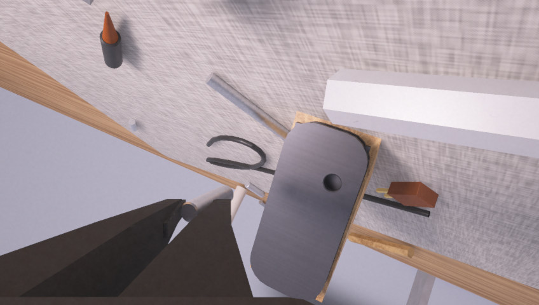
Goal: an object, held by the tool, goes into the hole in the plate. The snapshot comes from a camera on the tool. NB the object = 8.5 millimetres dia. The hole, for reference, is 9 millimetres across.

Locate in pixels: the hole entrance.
x=332, y=183

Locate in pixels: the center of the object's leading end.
x=226, y=193

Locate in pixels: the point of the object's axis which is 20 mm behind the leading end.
x=204, y=204

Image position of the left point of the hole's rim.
x=323, y=182

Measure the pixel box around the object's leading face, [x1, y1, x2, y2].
[219, 186, 233, 201]

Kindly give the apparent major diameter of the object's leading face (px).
16

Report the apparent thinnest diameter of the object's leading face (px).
13

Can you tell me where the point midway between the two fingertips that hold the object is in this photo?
x=199, y=205

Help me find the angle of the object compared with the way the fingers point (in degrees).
20

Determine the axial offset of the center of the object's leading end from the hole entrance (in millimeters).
36.1

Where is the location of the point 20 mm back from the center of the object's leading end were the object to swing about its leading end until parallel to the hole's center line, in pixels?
x=203, y=204

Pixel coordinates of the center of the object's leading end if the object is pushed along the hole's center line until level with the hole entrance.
x=256, y=178
